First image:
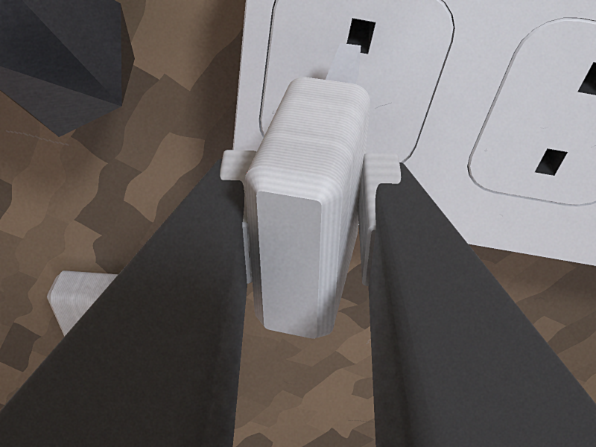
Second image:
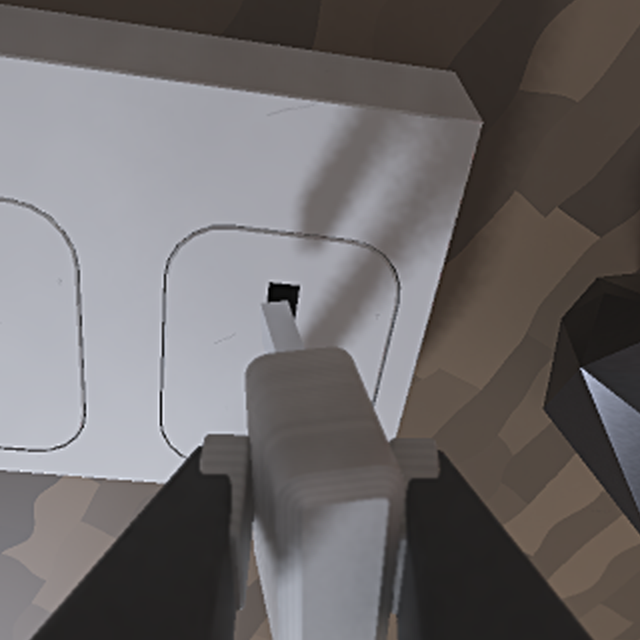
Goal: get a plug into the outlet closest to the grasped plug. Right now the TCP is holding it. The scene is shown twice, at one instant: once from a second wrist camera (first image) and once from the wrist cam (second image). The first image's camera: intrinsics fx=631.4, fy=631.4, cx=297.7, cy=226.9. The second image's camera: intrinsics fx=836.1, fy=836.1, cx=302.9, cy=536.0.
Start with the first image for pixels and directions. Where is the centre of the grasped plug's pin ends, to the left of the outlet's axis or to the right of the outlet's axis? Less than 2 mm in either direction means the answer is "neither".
neither
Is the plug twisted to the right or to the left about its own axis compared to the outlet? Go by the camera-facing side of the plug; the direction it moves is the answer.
Left
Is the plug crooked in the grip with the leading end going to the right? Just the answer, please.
Yes
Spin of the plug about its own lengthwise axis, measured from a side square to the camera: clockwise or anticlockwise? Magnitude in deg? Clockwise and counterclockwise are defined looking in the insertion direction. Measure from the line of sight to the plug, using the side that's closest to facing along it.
Anticlockwise, 13 deg
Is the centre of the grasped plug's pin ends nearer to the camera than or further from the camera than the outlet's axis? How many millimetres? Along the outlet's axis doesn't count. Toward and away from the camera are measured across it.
Further, 1.2 mm
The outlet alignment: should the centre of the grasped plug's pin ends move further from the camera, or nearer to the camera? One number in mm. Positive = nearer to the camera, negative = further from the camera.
1.2
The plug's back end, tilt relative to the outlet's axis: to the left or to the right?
Left
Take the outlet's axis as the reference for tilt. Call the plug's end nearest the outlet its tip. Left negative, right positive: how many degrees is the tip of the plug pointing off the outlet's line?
8°
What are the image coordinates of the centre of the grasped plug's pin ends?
[346, 105]
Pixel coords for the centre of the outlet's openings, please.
[349, 83]
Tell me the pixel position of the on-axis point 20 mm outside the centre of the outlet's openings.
[345, 139]
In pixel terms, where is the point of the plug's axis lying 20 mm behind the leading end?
[326, 164]
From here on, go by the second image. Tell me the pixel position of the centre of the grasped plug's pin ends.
[275, 382]
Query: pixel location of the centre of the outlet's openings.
[273, 365]
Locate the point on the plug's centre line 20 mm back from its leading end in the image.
[298, 460]
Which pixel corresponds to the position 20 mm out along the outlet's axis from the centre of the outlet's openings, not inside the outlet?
[275, 439]
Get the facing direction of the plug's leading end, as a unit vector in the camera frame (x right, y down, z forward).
[-0.19, -0.69, 0.70]
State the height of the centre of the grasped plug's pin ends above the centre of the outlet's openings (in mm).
6.8 mm
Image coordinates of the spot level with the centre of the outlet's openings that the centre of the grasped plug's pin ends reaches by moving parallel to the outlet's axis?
[274, 358]
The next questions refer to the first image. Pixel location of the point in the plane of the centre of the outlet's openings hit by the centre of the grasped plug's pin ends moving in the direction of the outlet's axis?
[348, 88]
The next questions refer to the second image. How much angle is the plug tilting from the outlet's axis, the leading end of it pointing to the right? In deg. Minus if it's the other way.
-8
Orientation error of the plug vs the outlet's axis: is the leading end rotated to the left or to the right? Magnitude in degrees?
Left, 8 deg
